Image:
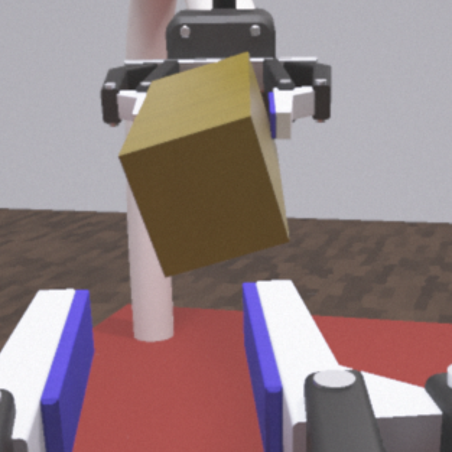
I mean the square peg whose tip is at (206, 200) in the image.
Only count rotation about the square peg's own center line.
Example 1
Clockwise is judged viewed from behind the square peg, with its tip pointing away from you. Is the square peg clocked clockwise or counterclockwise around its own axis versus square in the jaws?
clockwise
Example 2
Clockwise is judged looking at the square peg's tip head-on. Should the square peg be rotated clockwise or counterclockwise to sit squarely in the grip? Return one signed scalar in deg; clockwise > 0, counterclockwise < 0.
16
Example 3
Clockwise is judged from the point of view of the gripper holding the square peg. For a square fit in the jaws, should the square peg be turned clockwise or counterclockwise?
counterclockwise
